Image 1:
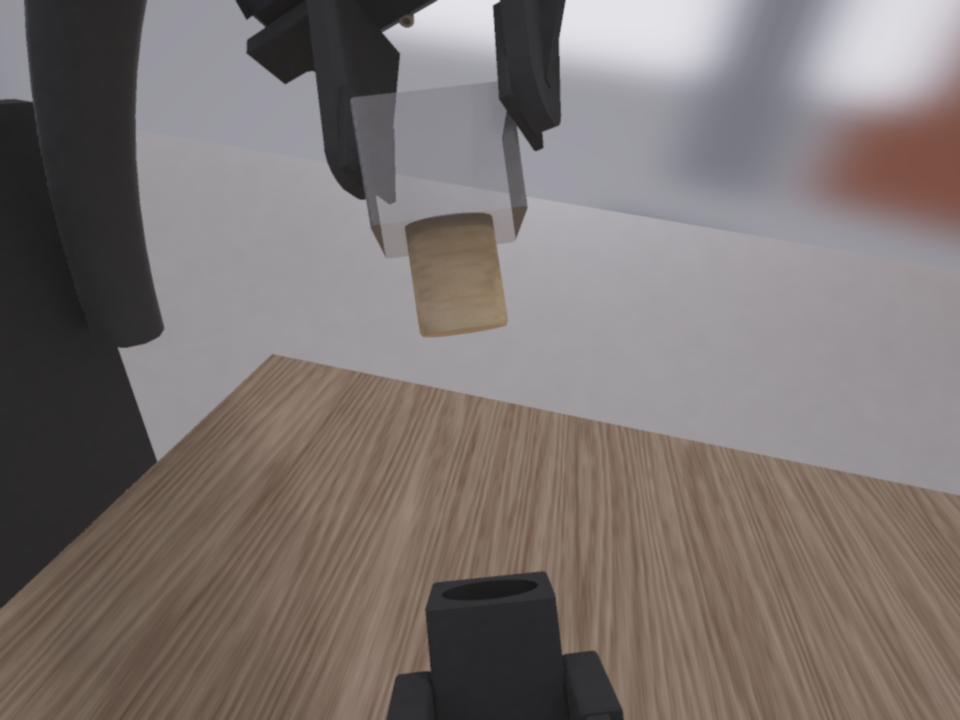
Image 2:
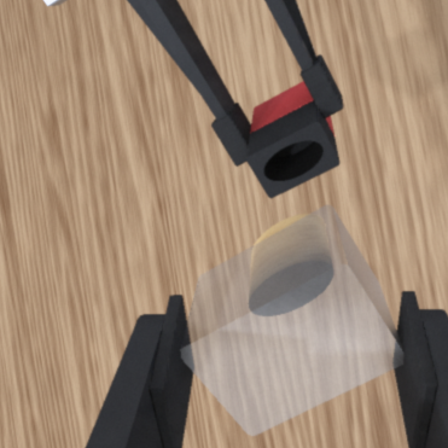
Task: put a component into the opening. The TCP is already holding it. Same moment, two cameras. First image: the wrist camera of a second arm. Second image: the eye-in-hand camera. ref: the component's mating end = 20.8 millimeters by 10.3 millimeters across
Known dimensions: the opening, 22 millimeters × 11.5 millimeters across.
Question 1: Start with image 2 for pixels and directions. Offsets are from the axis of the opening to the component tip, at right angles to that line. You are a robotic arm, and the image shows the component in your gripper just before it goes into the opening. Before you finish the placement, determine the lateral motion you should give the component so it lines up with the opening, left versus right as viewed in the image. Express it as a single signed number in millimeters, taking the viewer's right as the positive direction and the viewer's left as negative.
+2 mm
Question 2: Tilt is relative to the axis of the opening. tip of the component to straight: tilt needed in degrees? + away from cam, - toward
-3°
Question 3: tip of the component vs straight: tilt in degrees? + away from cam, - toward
+3°
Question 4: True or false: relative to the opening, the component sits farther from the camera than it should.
False
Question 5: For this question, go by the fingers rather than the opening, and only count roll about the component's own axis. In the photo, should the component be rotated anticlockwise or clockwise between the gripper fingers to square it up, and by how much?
It should be rotated 30° clockwise between the fingers.
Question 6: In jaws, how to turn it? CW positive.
+30°
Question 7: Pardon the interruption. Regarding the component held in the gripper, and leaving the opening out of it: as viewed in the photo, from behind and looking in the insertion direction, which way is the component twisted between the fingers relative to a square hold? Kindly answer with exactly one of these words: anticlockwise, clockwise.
anticlockwise
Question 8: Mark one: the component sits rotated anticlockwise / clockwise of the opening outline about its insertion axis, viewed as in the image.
anticlockwise
